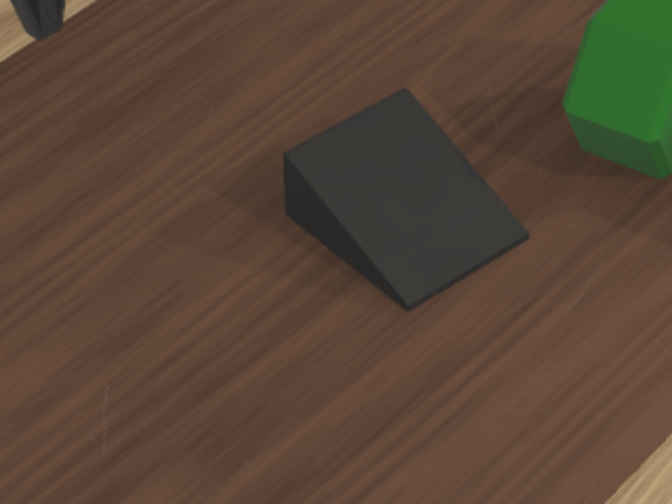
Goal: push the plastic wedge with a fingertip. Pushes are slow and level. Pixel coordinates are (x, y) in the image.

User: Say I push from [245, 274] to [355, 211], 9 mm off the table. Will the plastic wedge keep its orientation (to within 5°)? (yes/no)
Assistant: yes
